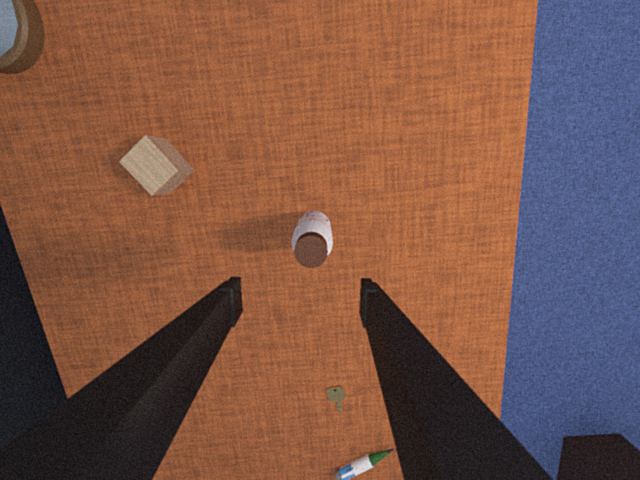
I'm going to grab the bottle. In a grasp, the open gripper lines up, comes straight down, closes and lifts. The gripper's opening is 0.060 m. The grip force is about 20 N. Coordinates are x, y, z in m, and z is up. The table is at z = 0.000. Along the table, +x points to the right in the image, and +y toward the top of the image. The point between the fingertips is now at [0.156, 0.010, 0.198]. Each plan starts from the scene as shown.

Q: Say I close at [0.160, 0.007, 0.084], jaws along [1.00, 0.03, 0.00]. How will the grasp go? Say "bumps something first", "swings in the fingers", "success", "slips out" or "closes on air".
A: success

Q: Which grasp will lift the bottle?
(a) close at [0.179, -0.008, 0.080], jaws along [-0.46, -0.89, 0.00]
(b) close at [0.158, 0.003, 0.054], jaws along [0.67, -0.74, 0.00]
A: (b)

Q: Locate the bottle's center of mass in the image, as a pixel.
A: [312, 236]

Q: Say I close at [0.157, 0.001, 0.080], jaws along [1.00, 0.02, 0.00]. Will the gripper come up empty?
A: No

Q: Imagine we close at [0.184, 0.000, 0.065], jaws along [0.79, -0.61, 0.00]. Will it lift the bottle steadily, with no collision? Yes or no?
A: No

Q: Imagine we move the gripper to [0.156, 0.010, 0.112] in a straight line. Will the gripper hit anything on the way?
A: No

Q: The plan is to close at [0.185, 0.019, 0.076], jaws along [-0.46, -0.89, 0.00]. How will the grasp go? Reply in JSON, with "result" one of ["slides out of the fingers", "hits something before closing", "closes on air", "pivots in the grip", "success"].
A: {"result": "hits something before closing"}
